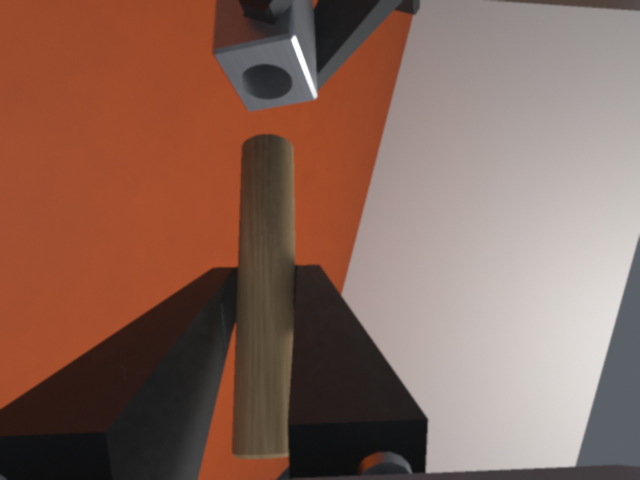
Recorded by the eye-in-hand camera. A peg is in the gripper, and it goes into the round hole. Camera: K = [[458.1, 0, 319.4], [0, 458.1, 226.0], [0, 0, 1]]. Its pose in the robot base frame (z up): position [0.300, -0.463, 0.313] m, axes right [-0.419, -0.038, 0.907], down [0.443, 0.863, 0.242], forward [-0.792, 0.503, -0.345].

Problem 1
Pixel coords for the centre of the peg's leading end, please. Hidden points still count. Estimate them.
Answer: (267, 146)
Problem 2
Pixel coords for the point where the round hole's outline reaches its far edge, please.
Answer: (266, 99)
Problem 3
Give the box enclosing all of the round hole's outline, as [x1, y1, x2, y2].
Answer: [240, 64, 292, 99]
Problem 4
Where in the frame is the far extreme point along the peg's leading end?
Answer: (267, 157)
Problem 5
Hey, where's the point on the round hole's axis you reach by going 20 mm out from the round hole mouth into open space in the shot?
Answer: (266, 132)
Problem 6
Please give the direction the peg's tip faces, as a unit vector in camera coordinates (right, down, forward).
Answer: [-0.03, -0.93, 0.36]
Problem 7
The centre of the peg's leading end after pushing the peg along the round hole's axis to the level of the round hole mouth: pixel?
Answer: (268, 73)
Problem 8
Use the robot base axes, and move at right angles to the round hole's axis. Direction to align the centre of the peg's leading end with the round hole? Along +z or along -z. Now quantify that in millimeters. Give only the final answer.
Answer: -z, 2 mm
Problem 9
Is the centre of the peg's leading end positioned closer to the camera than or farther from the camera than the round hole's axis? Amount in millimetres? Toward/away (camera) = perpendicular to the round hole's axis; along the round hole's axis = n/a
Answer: Closer, 4 mm
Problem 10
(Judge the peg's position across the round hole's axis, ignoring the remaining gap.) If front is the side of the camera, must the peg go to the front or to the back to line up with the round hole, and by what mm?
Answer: To the back, 4 mm.
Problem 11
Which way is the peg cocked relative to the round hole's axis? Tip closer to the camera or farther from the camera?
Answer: Closer
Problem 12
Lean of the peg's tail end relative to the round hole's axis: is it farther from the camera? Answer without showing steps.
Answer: Yes
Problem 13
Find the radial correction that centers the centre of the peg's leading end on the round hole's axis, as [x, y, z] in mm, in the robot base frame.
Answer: [-1.9, 3.5, -1.9]
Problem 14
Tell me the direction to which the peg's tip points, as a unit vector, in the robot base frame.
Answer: [-0.68, -0.62, -0.38]
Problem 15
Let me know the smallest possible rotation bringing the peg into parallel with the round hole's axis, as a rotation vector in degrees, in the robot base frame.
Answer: [1, 0, -2]
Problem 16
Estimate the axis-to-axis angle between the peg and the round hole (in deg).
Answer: 2°
